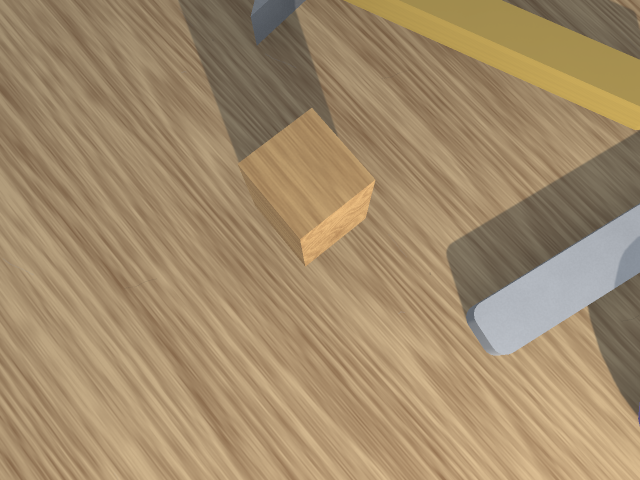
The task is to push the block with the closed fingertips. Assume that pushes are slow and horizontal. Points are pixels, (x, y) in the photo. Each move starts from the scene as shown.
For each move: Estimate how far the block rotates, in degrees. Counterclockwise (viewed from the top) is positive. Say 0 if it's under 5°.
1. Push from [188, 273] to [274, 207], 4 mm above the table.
-27
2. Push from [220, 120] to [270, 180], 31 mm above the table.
49
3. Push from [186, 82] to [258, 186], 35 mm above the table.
48
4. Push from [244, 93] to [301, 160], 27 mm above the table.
-28
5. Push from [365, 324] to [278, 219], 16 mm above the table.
-33
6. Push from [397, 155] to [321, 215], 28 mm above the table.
-28
